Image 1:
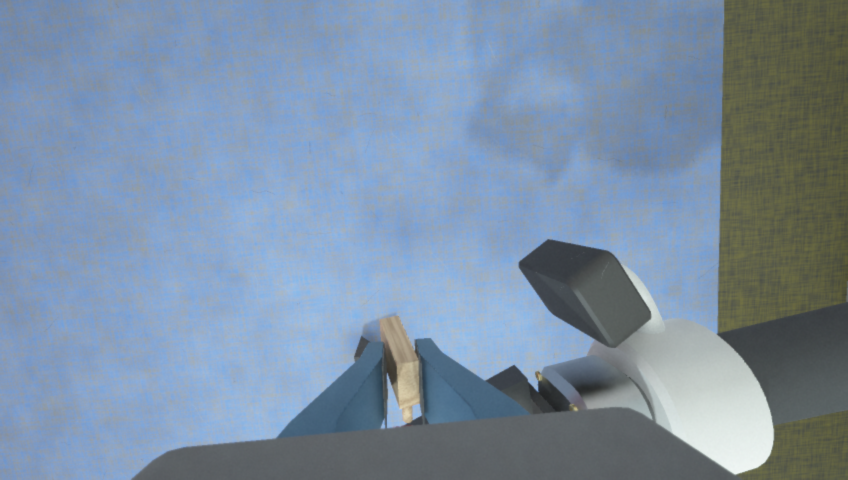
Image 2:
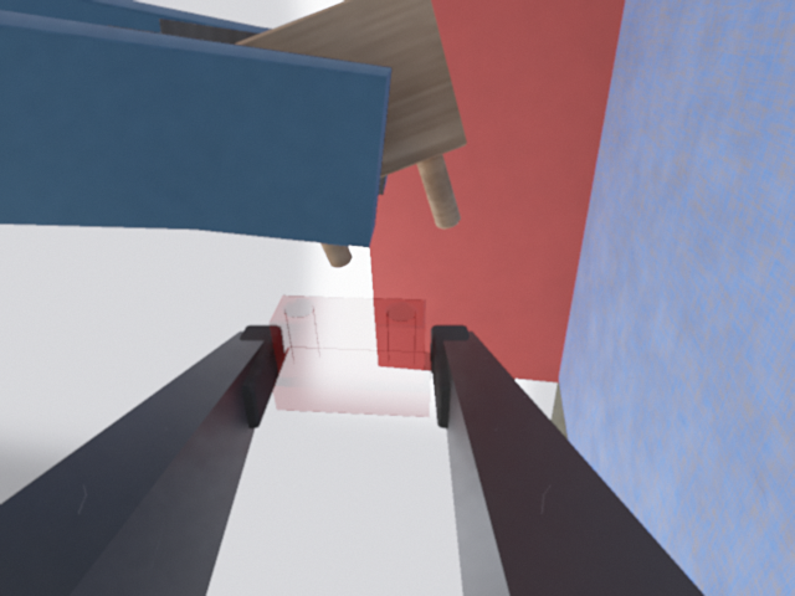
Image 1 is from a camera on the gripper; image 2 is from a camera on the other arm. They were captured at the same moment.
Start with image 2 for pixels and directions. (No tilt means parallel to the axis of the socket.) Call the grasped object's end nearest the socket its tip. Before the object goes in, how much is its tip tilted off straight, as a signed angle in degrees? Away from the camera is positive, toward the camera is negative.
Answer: -3°
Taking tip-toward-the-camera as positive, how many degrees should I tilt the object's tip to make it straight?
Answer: -3 degrees
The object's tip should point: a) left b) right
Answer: a
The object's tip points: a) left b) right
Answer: b
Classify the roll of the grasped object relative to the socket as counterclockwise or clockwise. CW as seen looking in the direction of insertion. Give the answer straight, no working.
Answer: counterclockwise
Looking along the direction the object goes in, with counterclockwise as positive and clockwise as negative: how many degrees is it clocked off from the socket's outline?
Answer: 13°
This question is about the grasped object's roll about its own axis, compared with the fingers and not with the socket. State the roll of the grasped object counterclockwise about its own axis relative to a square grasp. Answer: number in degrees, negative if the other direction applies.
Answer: 13
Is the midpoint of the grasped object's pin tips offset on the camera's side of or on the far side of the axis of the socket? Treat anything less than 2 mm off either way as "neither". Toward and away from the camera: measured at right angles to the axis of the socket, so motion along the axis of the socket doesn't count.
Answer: neither
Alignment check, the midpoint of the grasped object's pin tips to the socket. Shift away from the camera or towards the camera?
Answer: away
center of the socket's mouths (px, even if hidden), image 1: [404, 444]
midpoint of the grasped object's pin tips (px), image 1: [401, 402]
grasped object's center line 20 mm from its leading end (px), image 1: [399, 369]
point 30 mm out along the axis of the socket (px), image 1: [400, 380]
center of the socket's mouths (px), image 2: [349, 309]
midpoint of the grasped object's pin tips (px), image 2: [395, 244]
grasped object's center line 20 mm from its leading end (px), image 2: [355, 135]
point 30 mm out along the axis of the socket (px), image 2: [337, 158]
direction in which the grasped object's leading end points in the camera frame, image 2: [0.32, 0.80, 0.50]
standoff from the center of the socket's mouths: 15 mm
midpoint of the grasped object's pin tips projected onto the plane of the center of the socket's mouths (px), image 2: [396, 310]
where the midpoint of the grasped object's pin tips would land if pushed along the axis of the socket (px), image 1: [403, 432]
